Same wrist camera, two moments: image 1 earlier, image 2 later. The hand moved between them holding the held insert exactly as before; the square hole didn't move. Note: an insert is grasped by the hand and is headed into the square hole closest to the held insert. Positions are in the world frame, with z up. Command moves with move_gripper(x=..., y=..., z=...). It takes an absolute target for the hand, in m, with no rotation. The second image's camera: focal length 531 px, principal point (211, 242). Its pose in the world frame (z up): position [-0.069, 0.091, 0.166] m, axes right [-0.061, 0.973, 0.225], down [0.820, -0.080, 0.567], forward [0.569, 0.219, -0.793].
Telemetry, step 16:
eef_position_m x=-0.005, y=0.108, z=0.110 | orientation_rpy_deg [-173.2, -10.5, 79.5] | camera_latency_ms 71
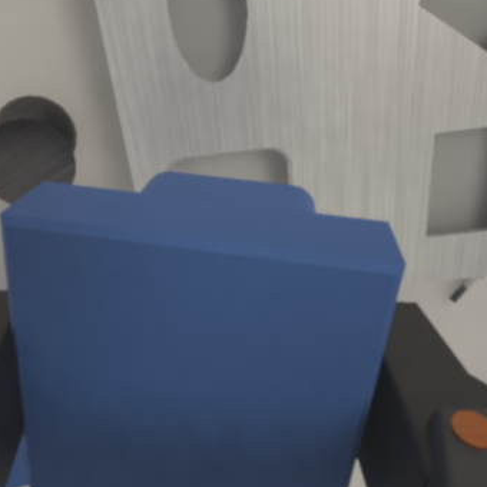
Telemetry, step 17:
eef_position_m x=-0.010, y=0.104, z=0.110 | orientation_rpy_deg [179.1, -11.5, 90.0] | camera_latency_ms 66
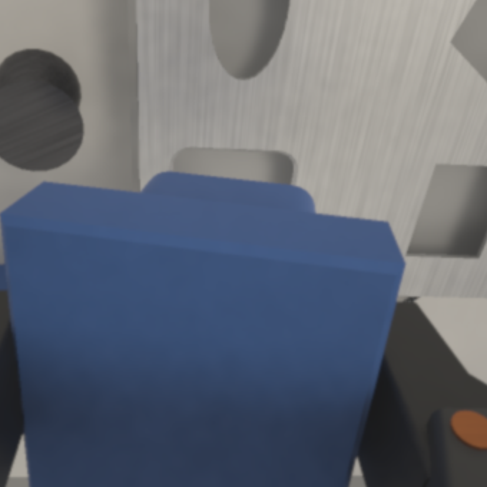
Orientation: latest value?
[179.1, -11.5, 90.0]

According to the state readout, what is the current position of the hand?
x=-0.010, y=0.104, z=0.110

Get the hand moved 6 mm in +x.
move_gripper(x=-0.004, y=0.104, z=0.110)

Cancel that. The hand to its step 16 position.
move_gripper(x=-0.005, y=0.108, z=0.110)
